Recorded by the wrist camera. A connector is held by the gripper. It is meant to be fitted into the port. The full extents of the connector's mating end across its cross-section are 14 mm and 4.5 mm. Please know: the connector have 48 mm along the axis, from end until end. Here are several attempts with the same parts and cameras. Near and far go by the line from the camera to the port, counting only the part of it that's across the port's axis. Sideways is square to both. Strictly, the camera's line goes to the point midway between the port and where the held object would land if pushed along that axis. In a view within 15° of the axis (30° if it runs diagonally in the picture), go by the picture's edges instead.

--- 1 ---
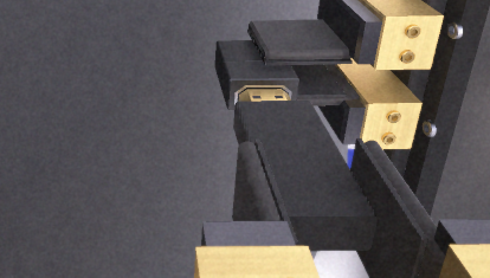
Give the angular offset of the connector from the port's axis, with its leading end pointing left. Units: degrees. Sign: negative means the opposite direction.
0
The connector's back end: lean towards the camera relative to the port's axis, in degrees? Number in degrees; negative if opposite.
0
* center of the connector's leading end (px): (263, 95)
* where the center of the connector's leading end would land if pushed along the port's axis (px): (263, 95)

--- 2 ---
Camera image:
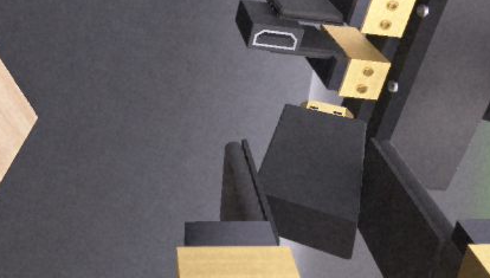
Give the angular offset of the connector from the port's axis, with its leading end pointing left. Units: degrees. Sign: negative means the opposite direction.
-20
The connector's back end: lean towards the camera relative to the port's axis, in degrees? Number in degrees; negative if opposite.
19
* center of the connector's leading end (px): (326, 110)
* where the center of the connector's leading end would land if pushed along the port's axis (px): (279, 32)

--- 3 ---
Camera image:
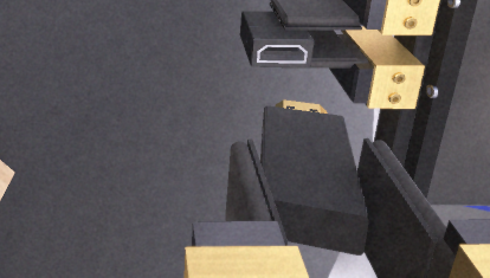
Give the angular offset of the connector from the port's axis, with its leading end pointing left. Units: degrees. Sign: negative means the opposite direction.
-9
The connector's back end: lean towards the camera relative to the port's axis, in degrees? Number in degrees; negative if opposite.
10
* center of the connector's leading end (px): (300, 108)
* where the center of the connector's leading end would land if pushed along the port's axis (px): (280, 65)

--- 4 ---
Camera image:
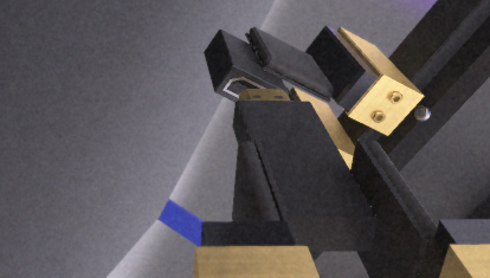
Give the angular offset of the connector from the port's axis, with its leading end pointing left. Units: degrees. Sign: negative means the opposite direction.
0
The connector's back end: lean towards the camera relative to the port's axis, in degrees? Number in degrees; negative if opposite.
0
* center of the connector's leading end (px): (262, 95)
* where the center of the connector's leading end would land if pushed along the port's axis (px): (259, 88)

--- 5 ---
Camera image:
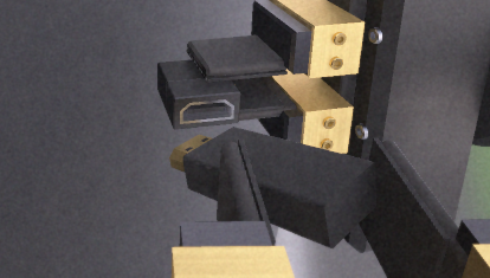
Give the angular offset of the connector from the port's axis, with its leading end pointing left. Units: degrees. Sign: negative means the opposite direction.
34
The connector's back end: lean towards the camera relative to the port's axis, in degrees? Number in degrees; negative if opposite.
2
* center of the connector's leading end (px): (187, 148)
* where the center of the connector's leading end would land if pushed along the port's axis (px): (180, 132)

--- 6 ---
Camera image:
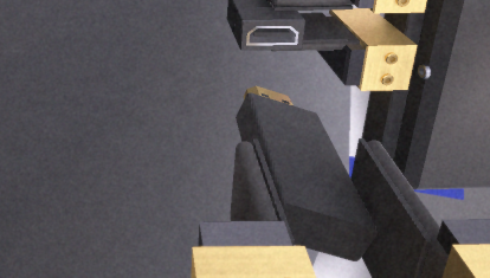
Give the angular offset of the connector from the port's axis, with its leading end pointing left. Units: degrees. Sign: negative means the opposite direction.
-2
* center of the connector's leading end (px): (268, 96)
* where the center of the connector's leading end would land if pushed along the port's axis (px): (253, 63)

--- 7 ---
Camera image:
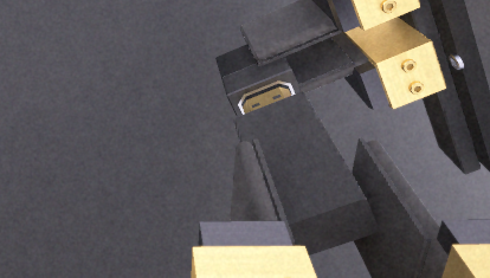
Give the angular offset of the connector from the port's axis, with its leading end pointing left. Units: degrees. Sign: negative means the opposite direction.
0
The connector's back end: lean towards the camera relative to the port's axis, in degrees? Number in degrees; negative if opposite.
0
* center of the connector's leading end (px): (265, 99)
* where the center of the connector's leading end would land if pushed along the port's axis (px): (264, 96)
